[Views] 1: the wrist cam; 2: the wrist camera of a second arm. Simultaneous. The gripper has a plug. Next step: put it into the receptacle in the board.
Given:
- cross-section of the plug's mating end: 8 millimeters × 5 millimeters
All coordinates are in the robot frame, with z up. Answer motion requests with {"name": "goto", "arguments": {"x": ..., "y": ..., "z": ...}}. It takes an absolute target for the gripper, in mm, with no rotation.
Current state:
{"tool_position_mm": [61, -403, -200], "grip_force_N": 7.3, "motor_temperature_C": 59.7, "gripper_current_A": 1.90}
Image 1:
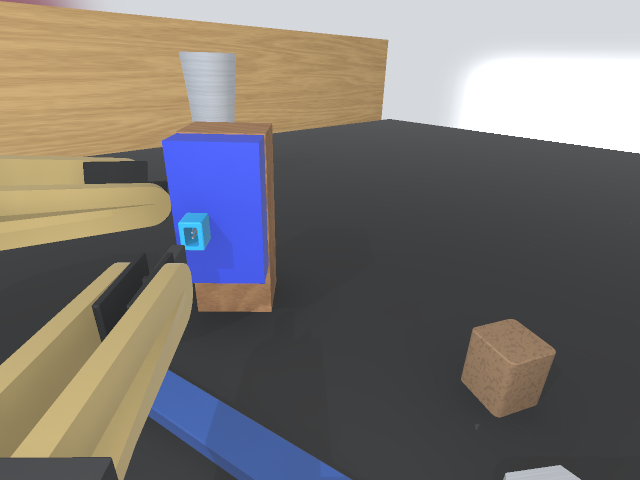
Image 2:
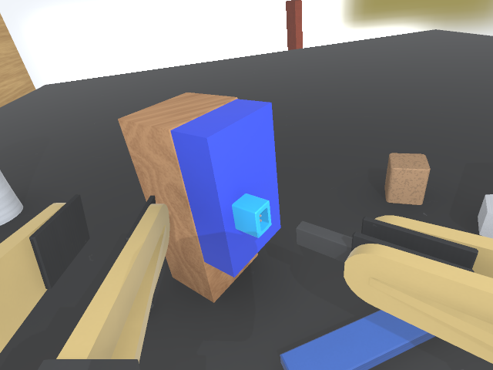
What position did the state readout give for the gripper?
[61, -403, -200]
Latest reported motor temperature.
59.7 C
